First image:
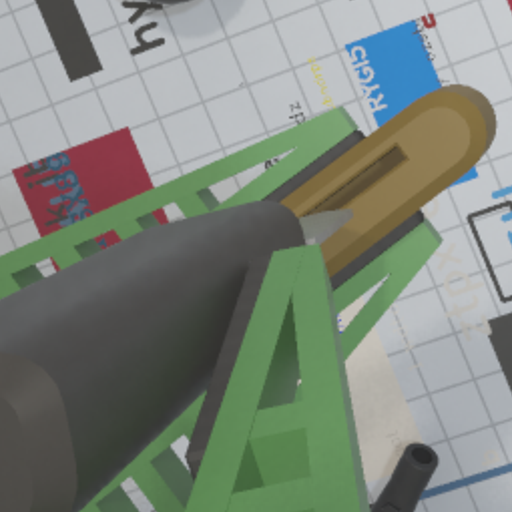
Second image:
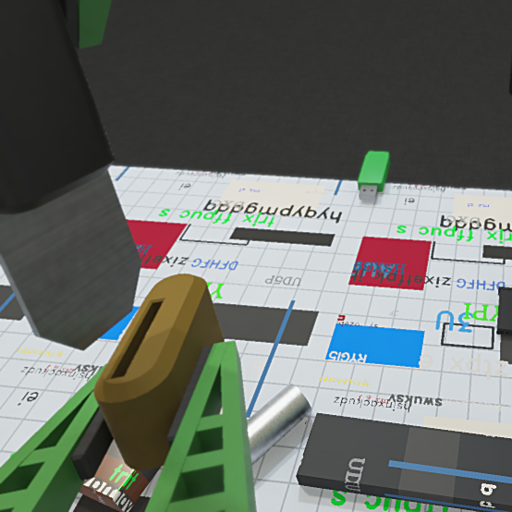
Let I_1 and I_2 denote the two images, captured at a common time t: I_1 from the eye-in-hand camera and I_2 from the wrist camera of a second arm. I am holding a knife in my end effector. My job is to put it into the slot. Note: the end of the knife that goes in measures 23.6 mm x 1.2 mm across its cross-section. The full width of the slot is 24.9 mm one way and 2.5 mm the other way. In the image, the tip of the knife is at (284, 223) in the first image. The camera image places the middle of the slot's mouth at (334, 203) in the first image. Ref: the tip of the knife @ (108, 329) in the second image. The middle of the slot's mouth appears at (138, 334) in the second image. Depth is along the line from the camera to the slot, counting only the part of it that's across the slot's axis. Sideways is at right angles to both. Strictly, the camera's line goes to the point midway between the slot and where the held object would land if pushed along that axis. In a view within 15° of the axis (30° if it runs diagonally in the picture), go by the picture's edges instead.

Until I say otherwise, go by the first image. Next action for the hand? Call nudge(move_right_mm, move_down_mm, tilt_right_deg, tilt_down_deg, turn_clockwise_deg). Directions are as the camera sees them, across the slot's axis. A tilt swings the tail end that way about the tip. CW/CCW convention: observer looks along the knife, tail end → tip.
nudge(5.8, -2.0, 0, 0, -24)
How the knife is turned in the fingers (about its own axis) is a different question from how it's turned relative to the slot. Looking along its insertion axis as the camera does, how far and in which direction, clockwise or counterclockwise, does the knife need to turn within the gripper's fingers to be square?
It needs to turn 3.2° clockwise in the fingers.
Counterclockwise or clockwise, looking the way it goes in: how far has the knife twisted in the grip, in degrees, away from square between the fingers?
counterclockwise, 3.2 degrees
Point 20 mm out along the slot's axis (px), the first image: (301, 226)
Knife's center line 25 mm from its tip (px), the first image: (232, 258)
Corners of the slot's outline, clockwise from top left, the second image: (151, 301), (162, 299), (123, 375), (109, 377)
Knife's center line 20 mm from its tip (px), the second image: (70, 240)
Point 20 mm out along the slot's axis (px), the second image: (106, 252)
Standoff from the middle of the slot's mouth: 6.1 mm
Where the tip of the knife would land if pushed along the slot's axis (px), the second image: (118, 354)
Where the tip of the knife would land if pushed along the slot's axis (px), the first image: (295, 216)
